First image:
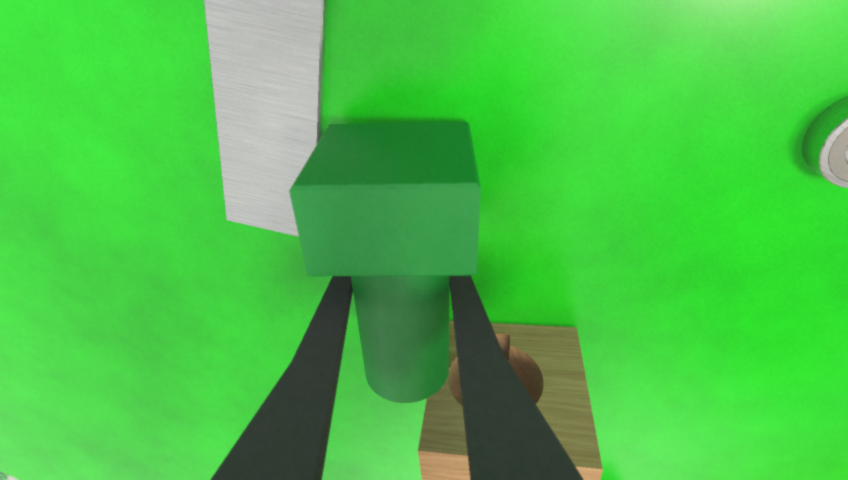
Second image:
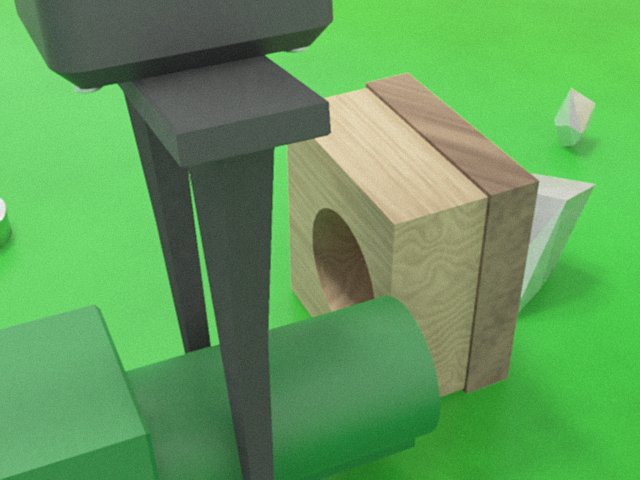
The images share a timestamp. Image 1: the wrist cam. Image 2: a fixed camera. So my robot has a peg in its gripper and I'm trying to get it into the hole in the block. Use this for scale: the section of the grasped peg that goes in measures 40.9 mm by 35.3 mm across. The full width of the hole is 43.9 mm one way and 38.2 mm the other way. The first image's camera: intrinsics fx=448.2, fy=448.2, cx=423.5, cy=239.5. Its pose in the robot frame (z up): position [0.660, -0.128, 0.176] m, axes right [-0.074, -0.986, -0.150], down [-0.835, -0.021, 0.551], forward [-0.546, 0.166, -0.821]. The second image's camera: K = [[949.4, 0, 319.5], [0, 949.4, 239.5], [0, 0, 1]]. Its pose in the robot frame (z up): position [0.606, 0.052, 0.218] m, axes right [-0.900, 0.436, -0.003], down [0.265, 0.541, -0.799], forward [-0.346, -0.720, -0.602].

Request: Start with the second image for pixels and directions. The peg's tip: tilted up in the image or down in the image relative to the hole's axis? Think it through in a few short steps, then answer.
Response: Tip at (405, 364)
50 mm back along its center line: (212, 425)
If it were straight, that would be at (215, 432)
The difference has a component of 6.8 px up in the image
At about 4.39 px/mm, that's 6.8 / 4.39 = 1.5 mm
Its tail end leans asin(1.5 / 50) = 2° that way, so its tip points down in the image
Final answer: down
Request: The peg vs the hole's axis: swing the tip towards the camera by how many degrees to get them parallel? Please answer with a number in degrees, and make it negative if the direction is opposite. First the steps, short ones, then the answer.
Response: Tip at (405, 364)
50 mm back along its center line: (212, 425)
If it were straight, that would be at (215, 432)
The difference has a component of 1.5 px farther from the camera
At about 0.86 px/mm, that's 1.5 / 0.86 = 1.7 mm
Its tail end leans asin(1.7 / 50) = 2° that way, so its tip points closer to the camera
Final answer: -2
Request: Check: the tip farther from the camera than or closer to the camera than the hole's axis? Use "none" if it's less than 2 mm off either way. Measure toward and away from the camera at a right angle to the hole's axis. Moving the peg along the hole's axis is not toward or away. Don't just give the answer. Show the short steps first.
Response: The second image: tip at (405, 364), hole at (342, 275)
The first image: tip at (407, 367), hole at (495, 377)
Let g be the gap along the axis, d the offset away from the second image's camera, and s the offset downward in the second image
s ≈ 27.1 mm
In the second image it looks -8.4 mm out along the axis: 0.93 g + 0.36 d - 0.02 s = -8.4
In the first image it looks -36.5 mm across the axis (right is positive): 0.7 d - 0.71 s = -36.5
Solving: g = 1.1 mm, d = -24.7 mm
Final answer: closer
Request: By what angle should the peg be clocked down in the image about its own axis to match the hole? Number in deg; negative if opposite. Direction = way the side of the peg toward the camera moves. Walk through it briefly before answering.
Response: Across its tip, its midline runs from (404, 295) to (406, 427)
Matched to the hole, that would run from (409, 301) to (401, 420)
So it's rolled about 7° up in the image
Final answer: 7
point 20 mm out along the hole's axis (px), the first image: (495, 342)
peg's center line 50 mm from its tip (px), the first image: (400, 272)
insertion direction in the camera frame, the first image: [0.07, 0.83, 0.55]
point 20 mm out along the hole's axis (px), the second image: (275, 295)
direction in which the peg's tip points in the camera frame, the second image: [0.92, -0.24, 0.31]
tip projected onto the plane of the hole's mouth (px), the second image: (408, 363)
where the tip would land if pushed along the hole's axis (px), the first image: (407, 368)
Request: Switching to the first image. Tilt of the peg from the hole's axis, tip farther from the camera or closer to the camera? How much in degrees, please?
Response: 0°
